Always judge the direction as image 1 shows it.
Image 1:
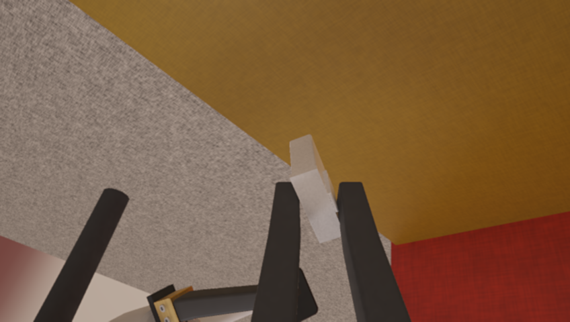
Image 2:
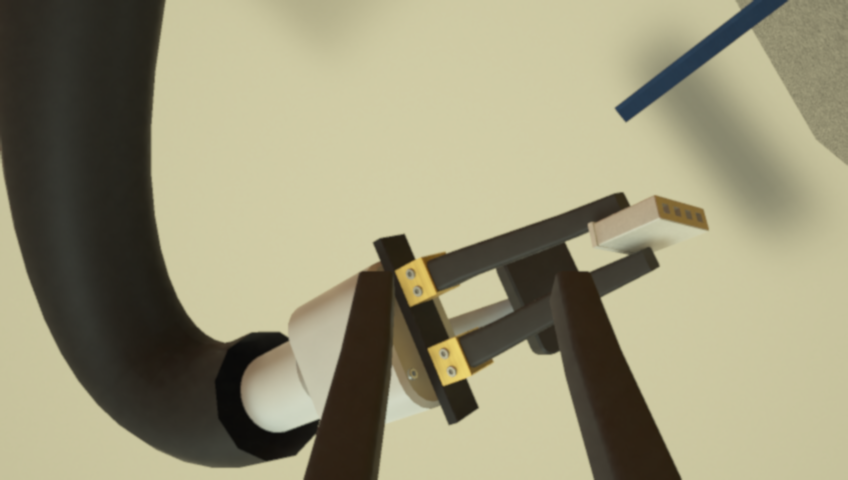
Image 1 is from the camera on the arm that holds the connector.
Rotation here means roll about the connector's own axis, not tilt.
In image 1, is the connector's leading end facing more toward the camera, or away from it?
Away
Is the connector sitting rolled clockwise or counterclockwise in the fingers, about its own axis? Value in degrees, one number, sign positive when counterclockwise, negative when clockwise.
22
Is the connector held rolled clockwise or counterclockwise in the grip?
Counterclockwise
